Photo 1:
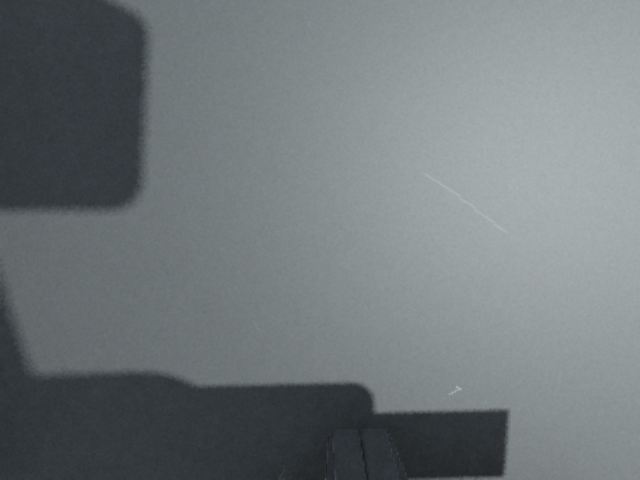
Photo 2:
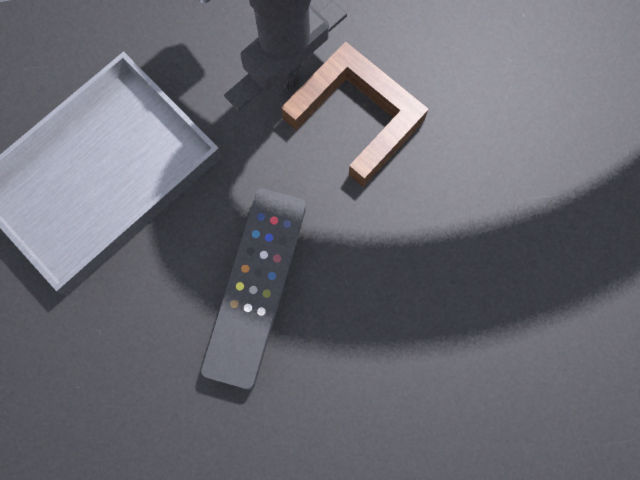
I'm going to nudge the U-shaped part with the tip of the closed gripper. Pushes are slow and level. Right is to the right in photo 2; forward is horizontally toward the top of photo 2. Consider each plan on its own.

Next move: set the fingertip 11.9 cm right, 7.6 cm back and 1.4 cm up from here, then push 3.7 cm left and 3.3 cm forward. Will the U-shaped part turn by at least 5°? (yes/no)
no

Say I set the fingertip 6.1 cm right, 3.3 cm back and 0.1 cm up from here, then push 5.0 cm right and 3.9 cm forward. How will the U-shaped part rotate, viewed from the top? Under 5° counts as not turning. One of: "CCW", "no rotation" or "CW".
no rotation

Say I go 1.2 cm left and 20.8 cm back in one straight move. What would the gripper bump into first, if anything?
The U-shaped part

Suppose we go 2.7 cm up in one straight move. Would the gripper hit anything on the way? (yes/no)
no

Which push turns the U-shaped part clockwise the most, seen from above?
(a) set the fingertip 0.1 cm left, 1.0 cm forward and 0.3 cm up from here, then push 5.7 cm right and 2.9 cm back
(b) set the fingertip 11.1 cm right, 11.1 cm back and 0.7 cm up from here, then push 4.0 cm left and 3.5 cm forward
(b)

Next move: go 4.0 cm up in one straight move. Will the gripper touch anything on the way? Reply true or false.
false

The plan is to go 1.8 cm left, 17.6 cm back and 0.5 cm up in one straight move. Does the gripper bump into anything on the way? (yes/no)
yes

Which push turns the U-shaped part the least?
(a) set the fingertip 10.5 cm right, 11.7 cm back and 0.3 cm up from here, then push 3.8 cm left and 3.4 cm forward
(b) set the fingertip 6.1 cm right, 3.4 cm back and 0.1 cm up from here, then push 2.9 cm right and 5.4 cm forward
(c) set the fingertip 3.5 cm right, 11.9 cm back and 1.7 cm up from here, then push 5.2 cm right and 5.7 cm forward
(b)

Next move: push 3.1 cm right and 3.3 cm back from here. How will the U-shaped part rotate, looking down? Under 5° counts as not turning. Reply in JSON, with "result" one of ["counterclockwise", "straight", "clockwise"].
{"result": "counterclockwise"}

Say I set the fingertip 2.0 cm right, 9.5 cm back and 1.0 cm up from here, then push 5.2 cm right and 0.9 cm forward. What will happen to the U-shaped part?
It slides, and turns counterclockwise by about 15° (seen from above).
